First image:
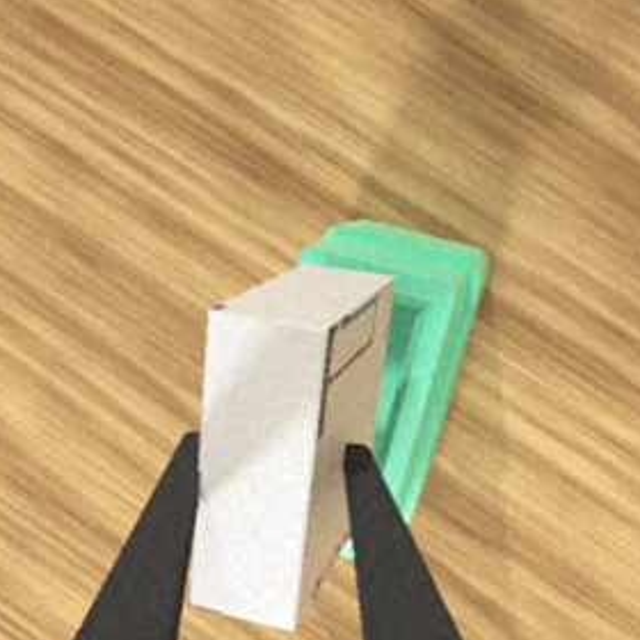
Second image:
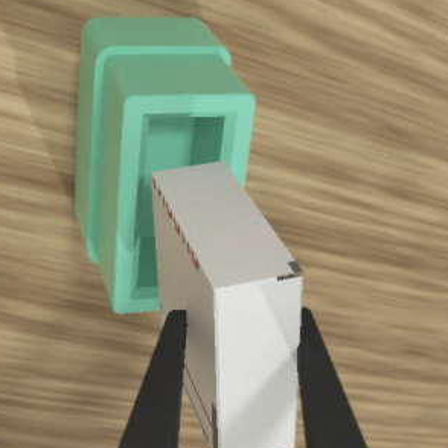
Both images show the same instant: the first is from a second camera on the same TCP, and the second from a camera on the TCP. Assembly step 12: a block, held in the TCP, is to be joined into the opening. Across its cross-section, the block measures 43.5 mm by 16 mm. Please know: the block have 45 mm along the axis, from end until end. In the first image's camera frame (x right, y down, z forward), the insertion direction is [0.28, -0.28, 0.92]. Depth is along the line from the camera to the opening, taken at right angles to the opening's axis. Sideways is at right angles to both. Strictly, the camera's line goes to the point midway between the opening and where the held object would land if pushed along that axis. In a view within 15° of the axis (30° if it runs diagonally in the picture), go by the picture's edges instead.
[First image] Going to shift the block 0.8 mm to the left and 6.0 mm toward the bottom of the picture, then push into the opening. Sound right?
Not yet. Turn the block 7° clockwise, as seen from its back end. Then make that move, and slide it straight in.
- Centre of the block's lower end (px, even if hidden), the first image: (335, 392)
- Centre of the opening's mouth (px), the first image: (341, 412)
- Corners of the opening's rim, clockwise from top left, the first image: (325, 285), (416, 310), (356, 531), (273, 504)
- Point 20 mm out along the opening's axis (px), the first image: (314, 442)
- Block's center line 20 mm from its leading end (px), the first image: (304, 424)
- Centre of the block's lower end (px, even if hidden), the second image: (190, 251)
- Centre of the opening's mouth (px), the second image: (181, 210)
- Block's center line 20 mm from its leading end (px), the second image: (217, 302)
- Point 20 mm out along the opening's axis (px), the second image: (205, 258)
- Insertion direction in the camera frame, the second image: [-0.29, -0.50, 0.82]
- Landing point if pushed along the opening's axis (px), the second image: (181, 232)
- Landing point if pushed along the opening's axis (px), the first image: (345, 381)
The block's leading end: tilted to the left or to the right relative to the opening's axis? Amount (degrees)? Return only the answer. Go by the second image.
1° left
